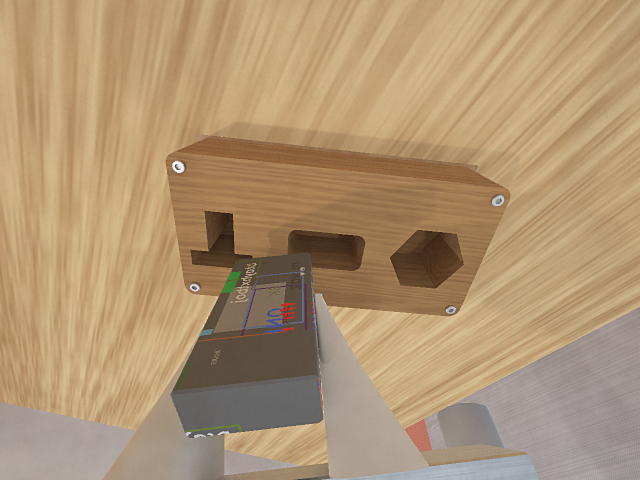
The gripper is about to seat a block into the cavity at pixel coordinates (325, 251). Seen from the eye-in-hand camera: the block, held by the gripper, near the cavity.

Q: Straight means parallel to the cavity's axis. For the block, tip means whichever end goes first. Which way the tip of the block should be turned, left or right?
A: It should be turned to the right.
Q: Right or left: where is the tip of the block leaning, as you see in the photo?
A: left
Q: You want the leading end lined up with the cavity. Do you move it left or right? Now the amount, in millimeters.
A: right, 20.7 mm
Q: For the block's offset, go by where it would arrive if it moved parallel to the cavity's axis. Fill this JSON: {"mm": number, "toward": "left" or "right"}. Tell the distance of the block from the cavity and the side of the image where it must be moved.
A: {"mm": 20.7, "toward": "right"}
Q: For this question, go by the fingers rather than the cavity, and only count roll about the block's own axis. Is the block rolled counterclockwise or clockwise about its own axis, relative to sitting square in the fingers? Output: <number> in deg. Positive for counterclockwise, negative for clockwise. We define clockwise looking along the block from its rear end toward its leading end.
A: 0
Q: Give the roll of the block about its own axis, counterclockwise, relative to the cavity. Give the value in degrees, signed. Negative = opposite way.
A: 11
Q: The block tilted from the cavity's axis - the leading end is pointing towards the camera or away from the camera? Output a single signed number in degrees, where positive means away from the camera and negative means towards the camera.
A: 7
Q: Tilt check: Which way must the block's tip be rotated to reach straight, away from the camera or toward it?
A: The tip must be rotated 7° toward the camera.
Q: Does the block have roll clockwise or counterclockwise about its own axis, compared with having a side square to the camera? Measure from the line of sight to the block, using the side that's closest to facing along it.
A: counterclockwise
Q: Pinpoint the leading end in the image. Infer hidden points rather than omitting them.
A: [275, 270]
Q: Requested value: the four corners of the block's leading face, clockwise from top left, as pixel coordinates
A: [237, 260], [308, 253], [311, 281], [243, 288]
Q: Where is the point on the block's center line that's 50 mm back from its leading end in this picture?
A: [257, 366]
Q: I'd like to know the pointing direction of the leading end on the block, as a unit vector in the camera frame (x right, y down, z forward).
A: [-0.06, -0.37, 0.93]
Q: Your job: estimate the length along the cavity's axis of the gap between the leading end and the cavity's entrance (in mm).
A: 17.4 mm
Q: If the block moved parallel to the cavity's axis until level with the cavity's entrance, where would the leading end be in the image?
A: [280, 249]
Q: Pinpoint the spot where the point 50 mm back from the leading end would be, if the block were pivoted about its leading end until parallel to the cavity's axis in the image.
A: [246, 383]
